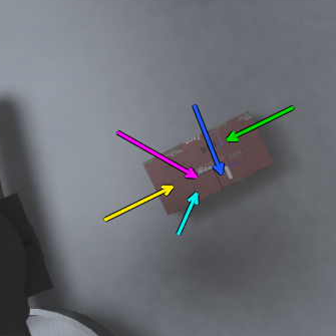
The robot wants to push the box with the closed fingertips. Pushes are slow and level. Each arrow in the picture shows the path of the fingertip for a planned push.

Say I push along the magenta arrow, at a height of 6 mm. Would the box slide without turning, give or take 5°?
No

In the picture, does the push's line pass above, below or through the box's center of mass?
Below it

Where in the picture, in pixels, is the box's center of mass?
(210, 163)

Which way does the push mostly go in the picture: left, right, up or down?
right

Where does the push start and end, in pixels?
From (118, 132) to (195, 176)
